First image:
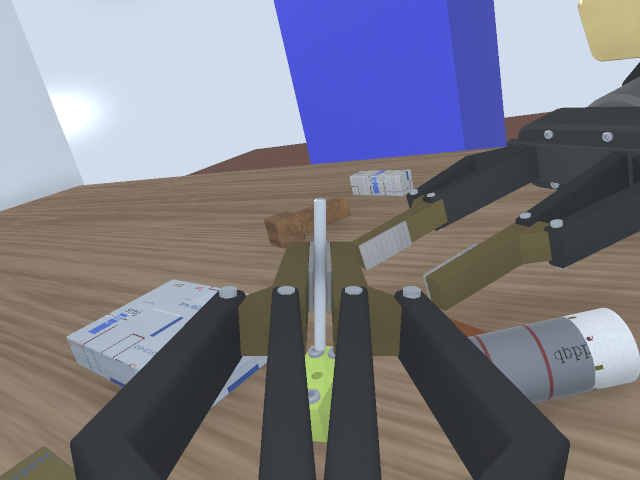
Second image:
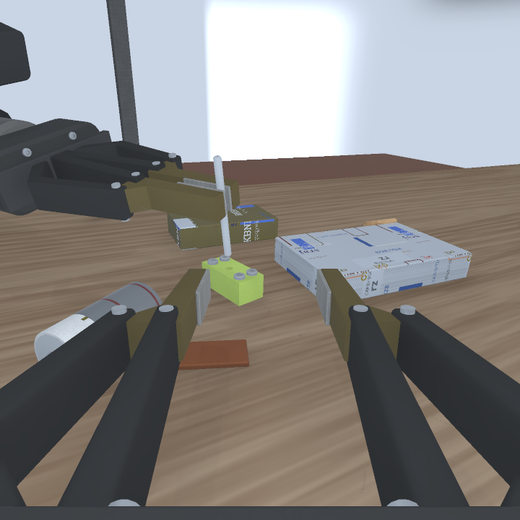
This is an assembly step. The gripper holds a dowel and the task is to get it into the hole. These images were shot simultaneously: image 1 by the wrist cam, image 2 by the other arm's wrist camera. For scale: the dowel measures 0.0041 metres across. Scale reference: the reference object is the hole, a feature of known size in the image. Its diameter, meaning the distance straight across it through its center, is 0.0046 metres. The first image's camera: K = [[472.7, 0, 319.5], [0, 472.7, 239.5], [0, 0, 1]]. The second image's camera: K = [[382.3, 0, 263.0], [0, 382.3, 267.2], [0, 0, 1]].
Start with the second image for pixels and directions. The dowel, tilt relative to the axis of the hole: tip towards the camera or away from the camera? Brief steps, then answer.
If it were straight, the dowel would be seen about 68° from end-on
It's seen about 56° from end-on
Its top leans 68 - 56 = 12° towards the camera, so its tip points away from the camera
So: Away
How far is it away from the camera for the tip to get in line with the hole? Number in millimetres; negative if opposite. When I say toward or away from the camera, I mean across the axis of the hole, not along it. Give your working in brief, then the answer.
The second image: tip at (228, 255), hole at (229, 268)
The first image: tip at (320, 349), hole at (317, 375)
Let g be the gap along the axis, d the offset away from the second image's camera, and s the offset to the right in the second image
s ≈ -0.6 mm
In the second image it looks 7.8 mm out along the axis: 0.91 g + 0.41 d = 7.8
In the first image it looks 3.7 mm across the axis (right is positive): -0.92 d - 0.39 s = 3.7
Solving: g = 10.3 mm, d = -3.8 mm
So: 3.8
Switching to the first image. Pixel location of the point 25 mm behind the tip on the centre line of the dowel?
(320, 289)
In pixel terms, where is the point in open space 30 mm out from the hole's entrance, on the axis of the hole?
(299, 308)
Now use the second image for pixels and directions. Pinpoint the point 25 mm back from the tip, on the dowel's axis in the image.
(223, 217)
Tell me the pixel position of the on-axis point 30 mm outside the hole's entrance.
(228, 220)
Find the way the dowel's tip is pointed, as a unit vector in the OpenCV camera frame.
[0.04, 0.81, 0.59]
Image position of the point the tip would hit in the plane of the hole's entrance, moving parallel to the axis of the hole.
(228, 271)
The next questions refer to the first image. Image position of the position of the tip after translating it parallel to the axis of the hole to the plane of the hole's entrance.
(325, 371)
